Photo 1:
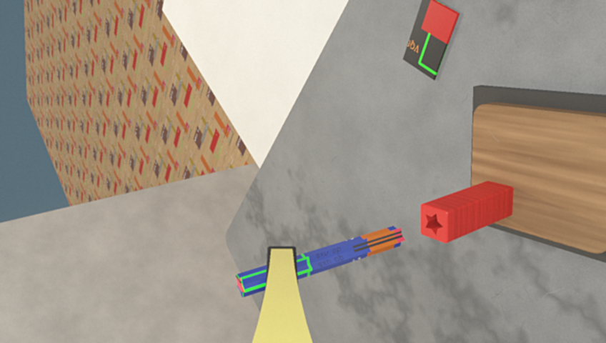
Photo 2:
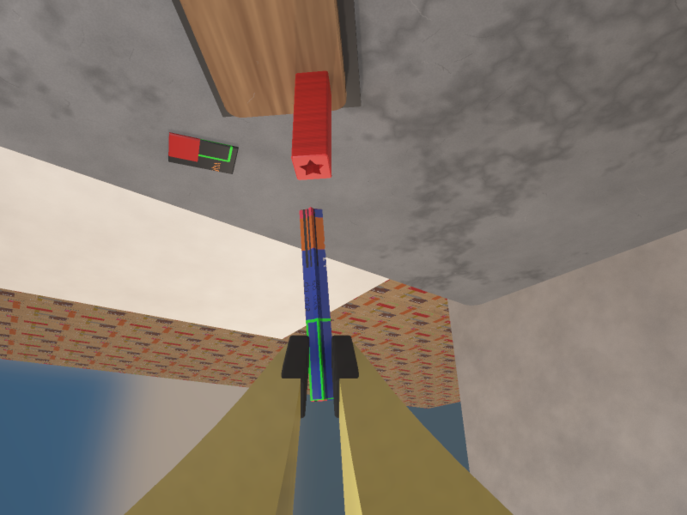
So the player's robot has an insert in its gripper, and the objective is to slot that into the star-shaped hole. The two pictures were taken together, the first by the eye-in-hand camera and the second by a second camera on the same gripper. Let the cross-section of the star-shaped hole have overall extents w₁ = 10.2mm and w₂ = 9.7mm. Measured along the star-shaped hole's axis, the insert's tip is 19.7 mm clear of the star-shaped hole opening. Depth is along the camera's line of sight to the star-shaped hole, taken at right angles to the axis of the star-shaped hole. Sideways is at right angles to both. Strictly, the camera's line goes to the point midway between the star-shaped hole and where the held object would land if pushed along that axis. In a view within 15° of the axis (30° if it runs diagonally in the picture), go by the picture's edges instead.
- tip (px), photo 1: [399, 235]
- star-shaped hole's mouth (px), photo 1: [433, 223]
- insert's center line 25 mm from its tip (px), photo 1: [346, 252]
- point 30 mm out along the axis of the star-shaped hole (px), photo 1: [382, 243]
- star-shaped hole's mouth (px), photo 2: [312, 168]
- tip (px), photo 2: [310, 210]
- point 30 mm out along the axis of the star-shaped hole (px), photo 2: [310, 232]
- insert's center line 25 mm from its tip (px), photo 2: [315, 273]
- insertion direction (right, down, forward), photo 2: [-0.01, -0.89, 0.46]
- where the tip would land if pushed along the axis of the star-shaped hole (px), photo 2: [311, 169]
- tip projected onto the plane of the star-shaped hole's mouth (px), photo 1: [431, 222]
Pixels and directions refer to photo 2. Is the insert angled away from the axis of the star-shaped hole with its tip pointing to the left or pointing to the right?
left
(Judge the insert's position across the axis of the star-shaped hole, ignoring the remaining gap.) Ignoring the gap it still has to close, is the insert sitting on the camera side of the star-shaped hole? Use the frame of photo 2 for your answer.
No
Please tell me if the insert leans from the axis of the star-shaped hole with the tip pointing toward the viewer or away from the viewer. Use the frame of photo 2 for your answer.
toward
